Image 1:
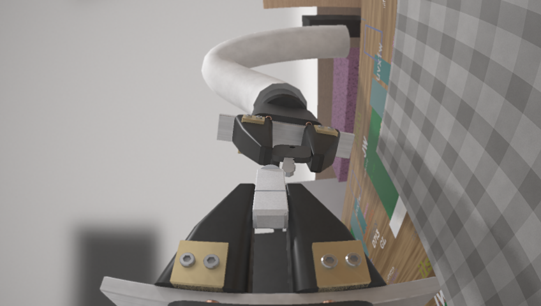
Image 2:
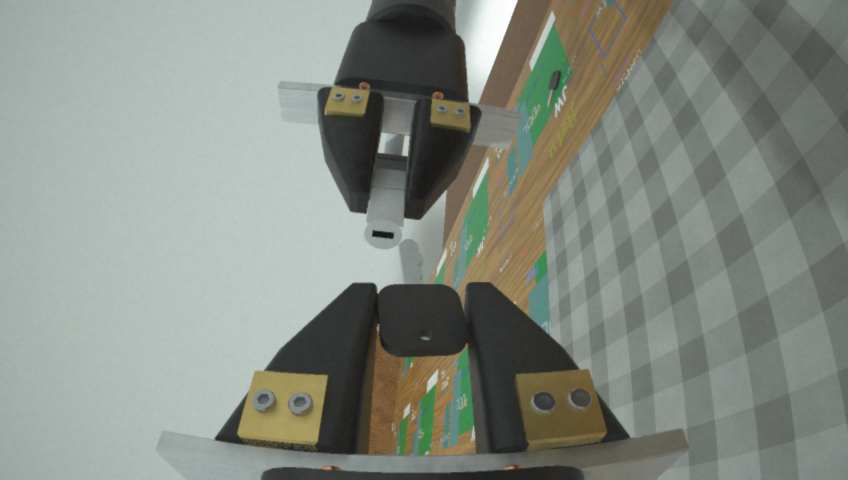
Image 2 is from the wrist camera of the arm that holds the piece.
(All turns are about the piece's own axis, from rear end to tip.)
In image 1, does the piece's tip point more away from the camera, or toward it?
toward
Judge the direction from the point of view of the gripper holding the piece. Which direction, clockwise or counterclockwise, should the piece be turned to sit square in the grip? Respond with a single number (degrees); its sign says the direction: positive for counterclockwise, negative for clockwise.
+7
